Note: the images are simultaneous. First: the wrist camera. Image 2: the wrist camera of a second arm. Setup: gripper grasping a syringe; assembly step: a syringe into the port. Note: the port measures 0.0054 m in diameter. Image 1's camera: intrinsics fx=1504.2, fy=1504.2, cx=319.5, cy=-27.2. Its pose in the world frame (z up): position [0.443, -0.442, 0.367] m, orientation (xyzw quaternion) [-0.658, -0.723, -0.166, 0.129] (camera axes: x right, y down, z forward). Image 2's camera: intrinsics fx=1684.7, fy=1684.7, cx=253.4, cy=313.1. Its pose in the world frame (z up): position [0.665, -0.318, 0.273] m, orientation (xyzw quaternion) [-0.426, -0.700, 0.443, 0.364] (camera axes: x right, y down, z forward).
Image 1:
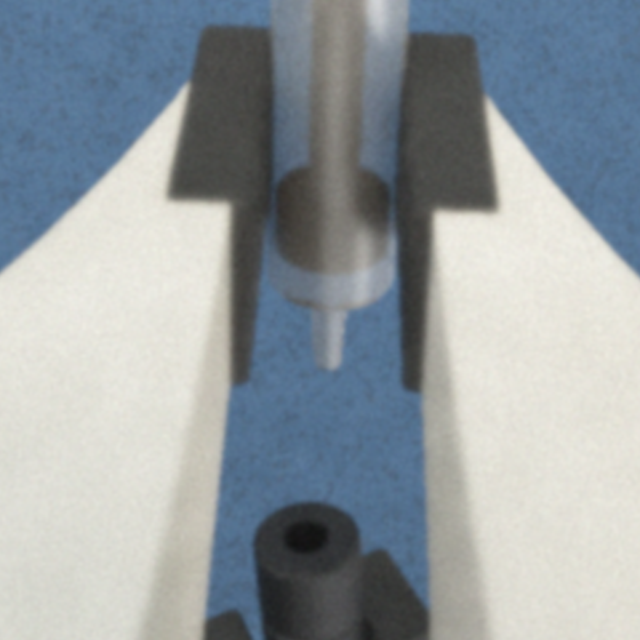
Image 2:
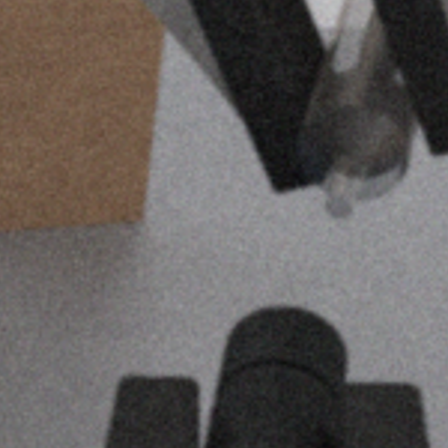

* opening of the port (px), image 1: (306, 537)
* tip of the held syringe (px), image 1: (326, 360)
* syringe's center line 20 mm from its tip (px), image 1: (332, 205)
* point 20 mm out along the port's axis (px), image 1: (293, 396)
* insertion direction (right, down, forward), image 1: [0.07, 0.92, 0.38]
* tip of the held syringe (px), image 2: (338, 208)
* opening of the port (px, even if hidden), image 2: (286, 354)
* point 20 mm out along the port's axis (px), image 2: (303, 250)
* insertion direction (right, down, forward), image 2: [-0.11, 0.56, -0.82]
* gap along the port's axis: 25.4 mm
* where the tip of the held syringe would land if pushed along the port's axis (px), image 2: (321, 337)
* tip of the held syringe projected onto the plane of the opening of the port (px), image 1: (341, 541)
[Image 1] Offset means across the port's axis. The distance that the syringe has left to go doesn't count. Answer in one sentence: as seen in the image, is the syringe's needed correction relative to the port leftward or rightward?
Its needed correction is leftward.
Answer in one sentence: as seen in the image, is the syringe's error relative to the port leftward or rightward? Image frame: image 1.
Its error is rightward.
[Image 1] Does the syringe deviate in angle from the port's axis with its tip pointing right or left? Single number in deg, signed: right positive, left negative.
-5
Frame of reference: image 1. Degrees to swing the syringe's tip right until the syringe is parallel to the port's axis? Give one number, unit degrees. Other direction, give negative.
5
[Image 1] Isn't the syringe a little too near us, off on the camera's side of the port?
Yes
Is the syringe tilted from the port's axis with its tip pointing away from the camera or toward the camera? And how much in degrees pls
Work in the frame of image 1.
2 degrees away
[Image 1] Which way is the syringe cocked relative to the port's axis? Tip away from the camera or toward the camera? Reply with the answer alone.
away
